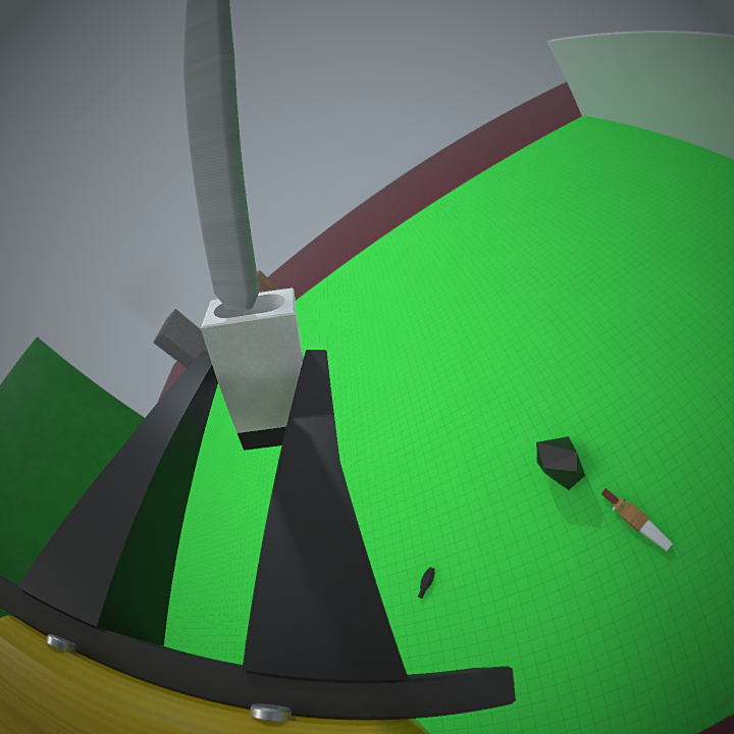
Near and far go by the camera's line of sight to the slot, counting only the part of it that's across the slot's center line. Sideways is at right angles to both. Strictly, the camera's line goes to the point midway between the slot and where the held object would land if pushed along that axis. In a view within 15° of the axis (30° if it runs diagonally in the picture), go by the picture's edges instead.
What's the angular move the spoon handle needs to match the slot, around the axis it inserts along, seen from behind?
29 degrees counterclockwise

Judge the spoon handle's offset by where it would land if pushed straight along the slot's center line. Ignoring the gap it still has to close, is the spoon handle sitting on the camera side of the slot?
Yes

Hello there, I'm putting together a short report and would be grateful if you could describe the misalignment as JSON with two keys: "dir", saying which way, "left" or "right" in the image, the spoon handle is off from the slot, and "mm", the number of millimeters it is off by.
{"dir": "left", "mm": 2.4}

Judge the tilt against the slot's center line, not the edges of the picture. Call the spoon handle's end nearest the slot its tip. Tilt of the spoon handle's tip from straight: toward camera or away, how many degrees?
Toward, 4°
